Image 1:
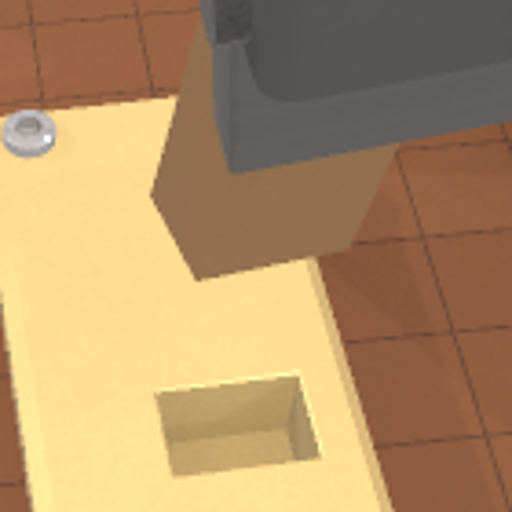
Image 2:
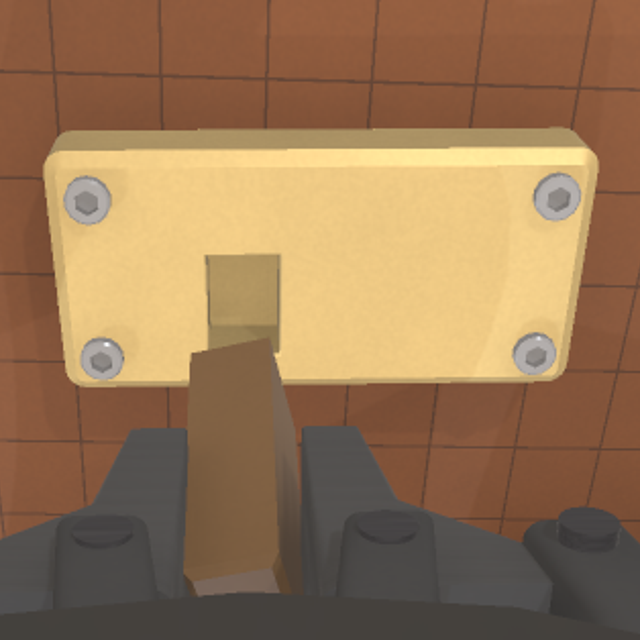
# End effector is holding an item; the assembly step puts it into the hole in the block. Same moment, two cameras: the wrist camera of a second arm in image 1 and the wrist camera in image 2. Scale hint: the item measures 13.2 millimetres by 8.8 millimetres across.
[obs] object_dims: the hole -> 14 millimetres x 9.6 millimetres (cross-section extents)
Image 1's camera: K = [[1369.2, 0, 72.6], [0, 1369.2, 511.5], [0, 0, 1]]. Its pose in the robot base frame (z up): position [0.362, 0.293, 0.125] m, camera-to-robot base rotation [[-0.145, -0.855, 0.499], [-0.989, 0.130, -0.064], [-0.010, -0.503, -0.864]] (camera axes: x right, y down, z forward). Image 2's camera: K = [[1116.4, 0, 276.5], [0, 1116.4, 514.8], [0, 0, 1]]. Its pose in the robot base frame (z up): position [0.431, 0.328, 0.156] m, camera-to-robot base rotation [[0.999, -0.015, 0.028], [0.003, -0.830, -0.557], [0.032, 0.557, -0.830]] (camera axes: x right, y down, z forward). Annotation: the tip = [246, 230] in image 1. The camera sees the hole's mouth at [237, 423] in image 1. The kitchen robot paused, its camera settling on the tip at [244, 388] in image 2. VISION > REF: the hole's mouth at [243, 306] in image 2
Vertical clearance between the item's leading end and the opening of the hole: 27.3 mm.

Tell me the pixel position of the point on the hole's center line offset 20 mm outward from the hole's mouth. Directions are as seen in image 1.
[260, 287]
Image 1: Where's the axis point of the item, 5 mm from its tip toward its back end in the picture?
[264, 184]
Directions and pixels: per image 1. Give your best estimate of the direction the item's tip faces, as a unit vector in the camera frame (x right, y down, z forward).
[-0.15, 0.52, 0.84]
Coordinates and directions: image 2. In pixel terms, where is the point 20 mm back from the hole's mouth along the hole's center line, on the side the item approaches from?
[245, 374]
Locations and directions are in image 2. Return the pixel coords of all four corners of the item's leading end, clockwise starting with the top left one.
[200, 353], [263, 340], [286, 421], [226, 433]
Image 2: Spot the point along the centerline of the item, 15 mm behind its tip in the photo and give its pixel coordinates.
[245, 476]
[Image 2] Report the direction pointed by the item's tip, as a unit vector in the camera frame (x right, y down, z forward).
[-0.03, -0.69, 0.73]
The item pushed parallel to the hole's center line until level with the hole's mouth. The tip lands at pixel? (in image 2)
[242, 293]
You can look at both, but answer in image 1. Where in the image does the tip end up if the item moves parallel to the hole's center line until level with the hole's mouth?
[217, 426]
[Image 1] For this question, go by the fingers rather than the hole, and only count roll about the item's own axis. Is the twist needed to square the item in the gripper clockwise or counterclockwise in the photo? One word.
clockwise
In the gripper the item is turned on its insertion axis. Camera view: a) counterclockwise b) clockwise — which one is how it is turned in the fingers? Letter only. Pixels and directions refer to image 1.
a
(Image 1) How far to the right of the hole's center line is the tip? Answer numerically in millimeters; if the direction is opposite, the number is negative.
-1.8
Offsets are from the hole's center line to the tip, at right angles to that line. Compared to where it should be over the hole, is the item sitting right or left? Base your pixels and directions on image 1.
left
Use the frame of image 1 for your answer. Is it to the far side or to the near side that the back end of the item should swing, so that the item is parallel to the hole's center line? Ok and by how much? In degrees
3 deg to the near side
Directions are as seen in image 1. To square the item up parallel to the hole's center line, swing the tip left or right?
right
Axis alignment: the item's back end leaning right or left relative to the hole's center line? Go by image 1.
right
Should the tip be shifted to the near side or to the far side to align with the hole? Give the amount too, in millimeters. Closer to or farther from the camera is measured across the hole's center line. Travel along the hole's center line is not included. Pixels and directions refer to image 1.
0.7 mm to the far side
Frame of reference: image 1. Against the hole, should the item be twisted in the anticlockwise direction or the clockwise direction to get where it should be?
clockwise
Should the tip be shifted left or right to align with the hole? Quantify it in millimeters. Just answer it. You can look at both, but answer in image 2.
0.1 mm right
